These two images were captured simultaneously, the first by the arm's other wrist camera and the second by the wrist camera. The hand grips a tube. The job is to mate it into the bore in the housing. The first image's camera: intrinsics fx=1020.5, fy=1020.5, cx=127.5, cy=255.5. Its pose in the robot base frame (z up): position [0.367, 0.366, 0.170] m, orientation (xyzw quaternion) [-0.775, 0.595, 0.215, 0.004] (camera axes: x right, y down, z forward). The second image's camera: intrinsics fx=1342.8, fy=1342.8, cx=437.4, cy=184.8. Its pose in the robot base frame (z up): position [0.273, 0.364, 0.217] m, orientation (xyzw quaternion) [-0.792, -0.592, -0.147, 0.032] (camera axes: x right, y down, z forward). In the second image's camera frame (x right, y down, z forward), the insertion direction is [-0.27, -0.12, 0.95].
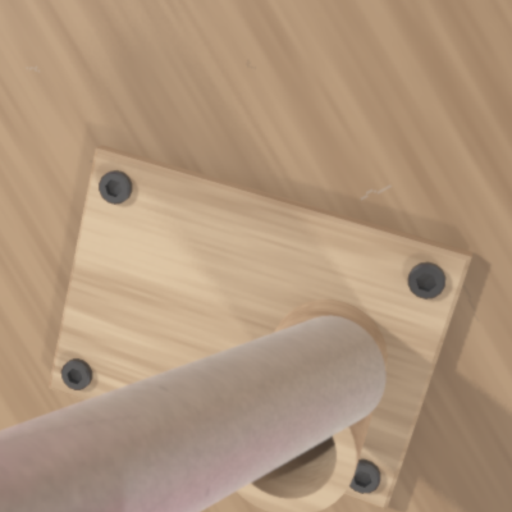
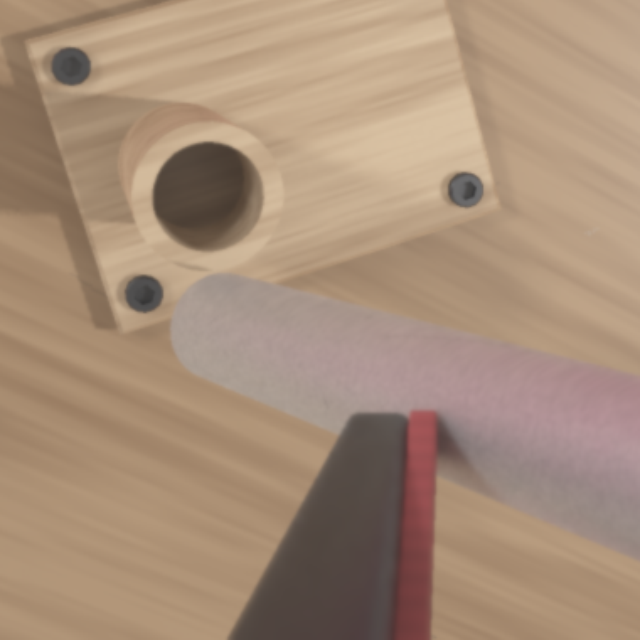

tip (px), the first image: (334, 369)
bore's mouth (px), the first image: (283, 450)
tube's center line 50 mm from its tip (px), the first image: (79, 486)
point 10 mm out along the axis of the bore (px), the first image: (267, 483)
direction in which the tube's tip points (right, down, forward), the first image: [0.60, -0.12, 0.79]
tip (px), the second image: (221, 326)
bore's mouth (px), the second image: (208, 196)
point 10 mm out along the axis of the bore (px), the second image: (217, 207)
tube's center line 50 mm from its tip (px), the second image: (439, 398)
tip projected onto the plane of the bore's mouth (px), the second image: (216, 317)
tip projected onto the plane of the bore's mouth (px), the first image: (339, 356)
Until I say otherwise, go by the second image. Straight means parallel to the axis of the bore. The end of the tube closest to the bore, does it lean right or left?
It leans left.
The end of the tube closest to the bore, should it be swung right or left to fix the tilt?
It should be swung right.
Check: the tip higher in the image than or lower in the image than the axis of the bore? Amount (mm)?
lower, 16.0 mm
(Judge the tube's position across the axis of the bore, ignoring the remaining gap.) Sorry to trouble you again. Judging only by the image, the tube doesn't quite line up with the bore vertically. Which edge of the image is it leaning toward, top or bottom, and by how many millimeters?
Bottom, 16.0 mm
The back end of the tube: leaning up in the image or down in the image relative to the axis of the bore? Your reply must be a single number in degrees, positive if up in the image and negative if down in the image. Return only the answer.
3.0
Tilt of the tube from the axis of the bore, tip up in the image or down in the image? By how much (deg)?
down, 3.0°
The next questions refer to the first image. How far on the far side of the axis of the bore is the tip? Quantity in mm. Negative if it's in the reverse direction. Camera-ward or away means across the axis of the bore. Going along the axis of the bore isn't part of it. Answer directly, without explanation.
-16.0
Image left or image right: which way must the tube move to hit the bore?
Image left
